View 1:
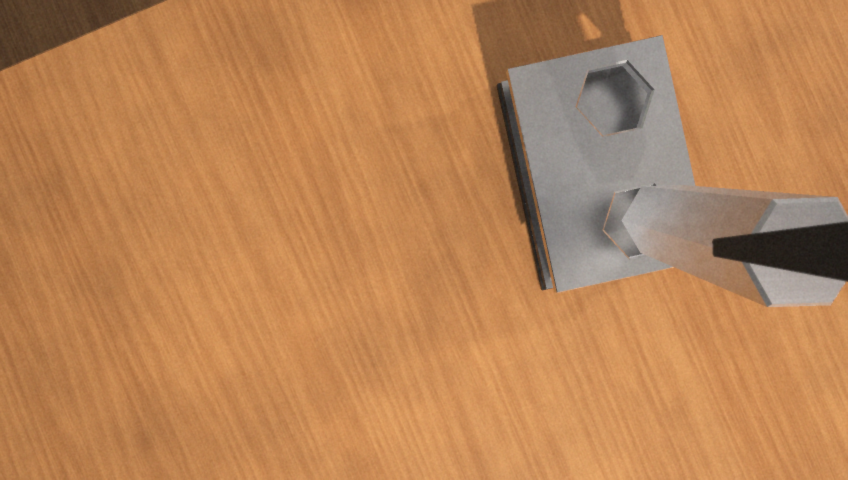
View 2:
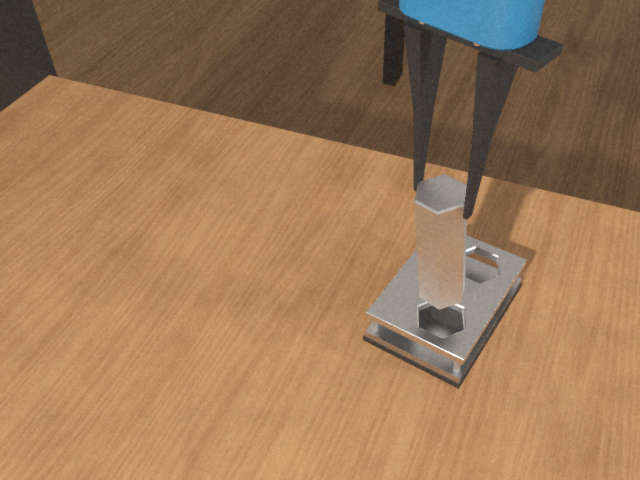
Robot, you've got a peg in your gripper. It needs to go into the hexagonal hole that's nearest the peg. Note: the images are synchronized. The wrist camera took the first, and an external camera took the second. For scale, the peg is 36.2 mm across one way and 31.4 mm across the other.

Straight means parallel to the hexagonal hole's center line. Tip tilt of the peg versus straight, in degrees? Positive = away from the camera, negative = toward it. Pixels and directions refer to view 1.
+2°
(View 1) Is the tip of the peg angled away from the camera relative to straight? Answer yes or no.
yes
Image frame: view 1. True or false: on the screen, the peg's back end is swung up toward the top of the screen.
False
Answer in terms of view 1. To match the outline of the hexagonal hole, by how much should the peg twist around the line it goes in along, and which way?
Anticlockwise, 10°.
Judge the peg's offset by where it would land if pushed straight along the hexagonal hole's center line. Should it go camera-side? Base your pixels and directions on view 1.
No.
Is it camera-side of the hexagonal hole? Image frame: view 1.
Yes.
